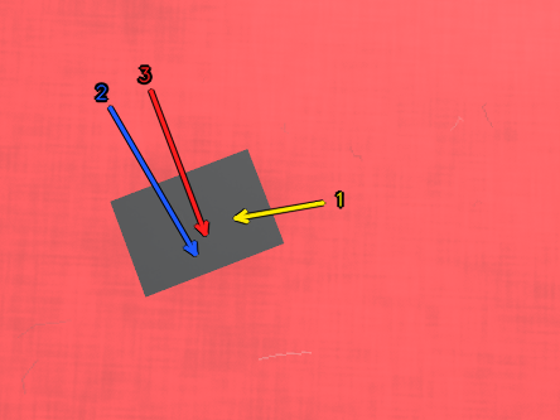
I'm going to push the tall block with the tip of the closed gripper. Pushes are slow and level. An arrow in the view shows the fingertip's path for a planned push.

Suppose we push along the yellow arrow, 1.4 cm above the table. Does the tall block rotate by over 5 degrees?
No
